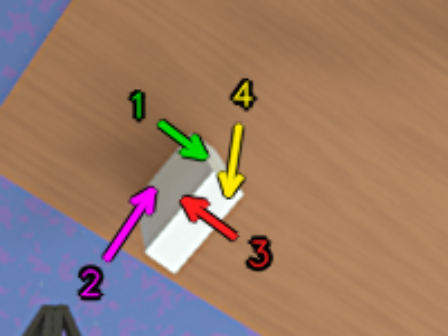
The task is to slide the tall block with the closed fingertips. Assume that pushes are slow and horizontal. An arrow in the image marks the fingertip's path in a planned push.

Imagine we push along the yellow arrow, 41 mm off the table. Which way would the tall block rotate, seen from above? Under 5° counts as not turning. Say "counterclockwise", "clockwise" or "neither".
clockwise
